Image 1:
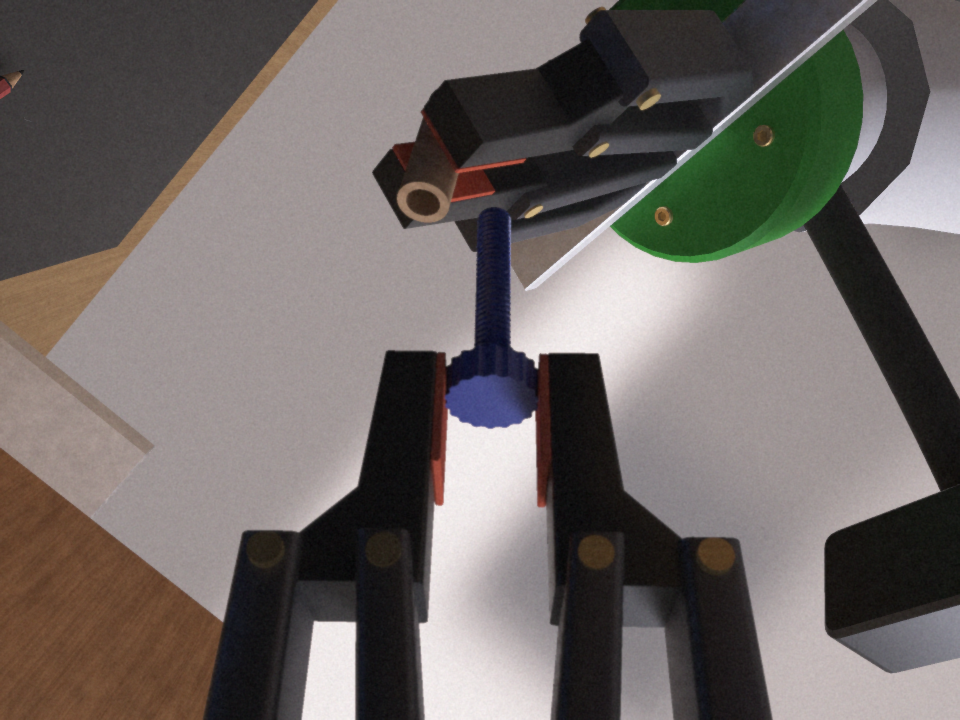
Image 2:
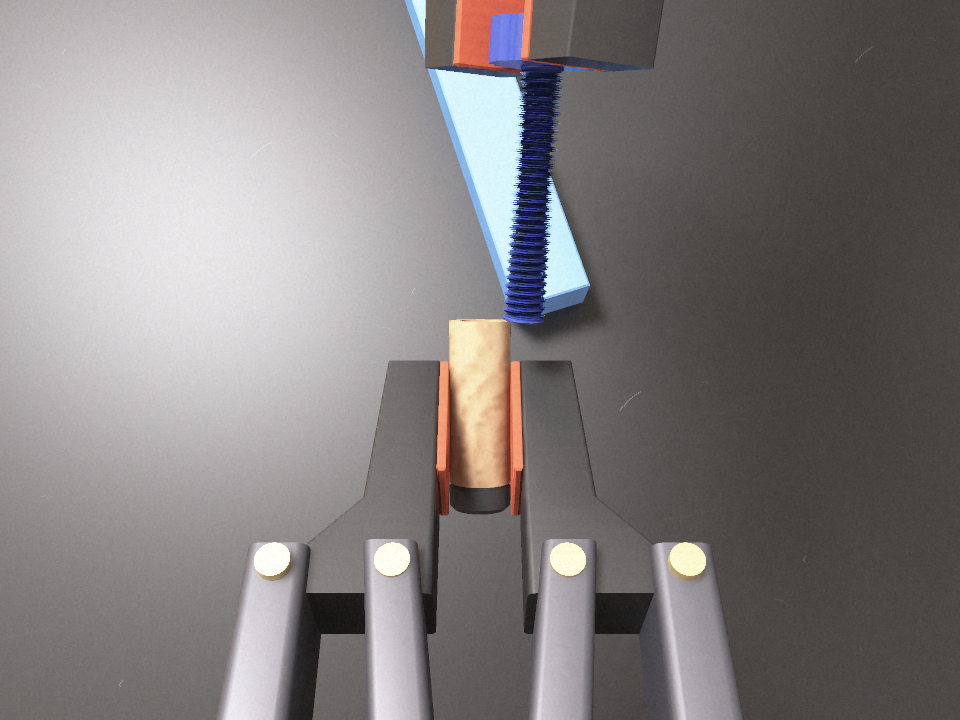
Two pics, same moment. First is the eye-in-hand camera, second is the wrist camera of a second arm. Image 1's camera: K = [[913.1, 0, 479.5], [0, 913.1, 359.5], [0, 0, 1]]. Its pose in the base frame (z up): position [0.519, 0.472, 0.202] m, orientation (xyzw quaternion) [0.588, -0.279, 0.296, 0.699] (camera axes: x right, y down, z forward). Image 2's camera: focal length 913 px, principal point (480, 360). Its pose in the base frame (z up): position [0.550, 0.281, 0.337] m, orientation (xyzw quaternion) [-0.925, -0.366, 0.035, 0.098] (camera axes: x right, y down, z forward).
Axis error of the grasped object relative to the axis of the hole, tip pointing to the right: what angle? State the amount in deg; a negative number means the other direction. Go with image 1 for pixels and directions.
-8
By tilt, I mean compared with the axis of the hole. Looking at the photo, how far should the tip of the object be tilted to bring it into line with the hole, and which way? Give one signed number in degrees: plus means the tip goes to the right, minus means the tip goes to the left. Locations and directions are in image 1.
8°
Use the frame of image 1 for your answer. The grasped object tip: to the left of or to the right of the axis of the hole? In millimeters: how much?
12.9 mm right
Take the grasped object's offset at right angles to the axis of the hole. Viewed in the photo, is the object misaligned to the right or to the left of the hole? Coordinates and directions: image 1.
Right
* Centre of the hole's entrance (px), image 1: (423, 202)
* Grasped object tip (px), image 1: (494, 218)
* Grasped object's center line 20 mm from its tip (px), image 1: (493, 303)
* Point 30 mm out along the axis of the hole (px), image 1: (385, 328)
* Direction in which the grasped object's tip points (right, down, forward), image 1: [0.02, -0.79, 0.61]
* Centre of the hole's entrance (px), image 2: (479, 320)
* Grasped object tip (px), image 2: (523, 320)
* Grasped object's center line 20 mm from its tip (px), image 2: (534, 176)
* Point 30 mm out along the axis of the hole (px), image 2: (479, 121)
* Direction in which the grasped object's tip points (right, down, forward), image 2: [-0.06, 0.97, 0.22]
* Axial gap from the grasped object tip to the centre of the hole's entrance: 0.5 mm
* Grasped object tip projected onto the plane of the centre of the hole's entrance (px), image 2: (523, 324)
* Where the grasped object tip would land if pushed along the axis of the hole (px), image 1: (494, 216)
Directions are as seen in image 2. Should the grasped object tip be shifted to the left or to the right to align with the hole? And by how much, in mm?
6.4 mm left
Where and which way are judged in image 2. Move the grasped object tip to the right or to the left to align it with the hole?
Left
